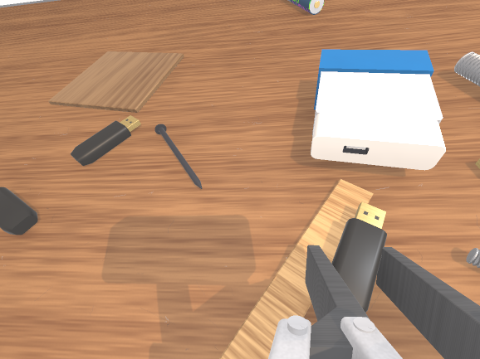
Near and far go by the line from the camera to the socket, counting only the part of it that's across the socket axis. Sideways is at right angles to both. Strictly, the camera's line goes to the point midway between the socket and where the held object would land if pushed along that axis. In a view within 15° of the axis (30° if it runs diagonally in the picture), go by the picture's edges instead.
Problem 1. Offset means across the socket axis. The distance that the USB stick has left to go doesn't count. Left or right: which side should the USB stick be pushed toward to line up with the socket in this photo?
left
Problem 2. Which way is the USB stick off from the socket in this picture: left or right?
right
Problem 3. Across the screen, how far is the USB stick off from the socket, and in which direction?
7 mm to the right
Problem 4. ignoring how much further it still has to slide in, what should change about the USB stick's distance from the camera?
make it closer
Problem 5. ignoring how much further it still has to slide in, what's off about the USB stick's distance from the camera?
it's too far
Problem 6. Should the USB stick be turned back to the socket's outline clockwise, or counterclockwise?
counterclockwise
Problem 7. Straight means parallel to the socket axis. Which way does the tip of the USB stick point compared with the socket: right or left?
Right
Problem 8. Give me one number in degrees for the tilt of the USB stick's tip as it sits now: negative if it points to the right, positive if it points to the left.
-14°
